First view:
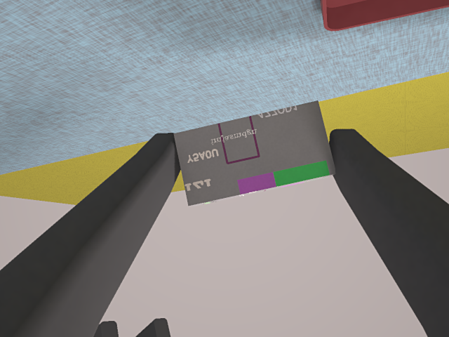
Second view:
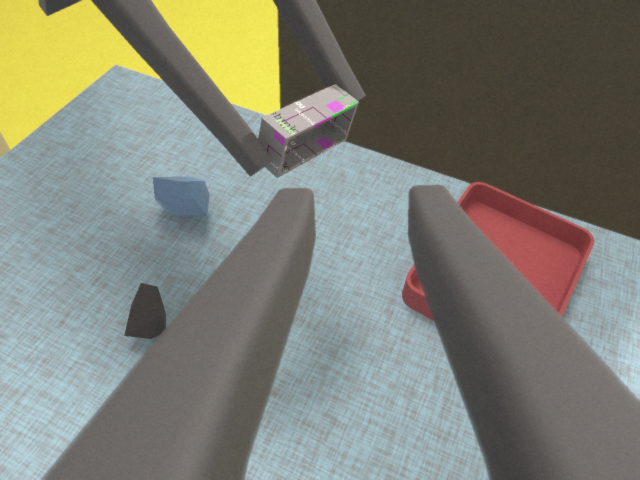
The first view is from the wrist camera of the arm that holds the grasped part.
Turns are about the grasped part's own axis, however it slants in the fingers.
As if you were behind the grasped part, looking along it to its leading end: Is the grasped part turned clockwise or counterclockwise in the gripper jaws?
Counterclockwise

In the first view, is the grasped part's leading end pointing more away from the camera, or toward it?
Away

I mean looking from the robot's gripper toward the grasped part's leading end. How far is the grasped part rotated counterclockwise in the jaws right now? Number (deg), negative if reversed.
12

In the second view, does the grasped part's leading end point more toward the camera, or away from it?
Toward
